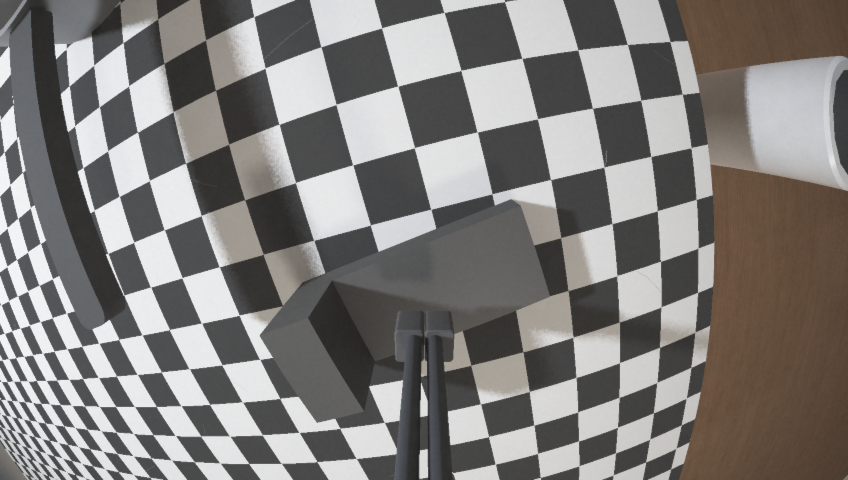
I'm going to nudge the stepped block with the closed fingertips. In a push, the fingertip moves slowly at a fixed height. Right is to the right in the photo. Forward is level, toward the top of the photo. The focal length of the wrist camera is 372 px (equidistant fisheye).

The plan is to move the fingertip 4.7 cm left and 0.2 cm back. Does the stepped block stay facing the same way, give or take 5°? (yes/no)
yes

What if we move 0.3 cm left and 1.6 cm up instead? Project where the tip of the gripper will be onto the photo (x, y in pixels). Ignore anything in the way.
(415, 348)
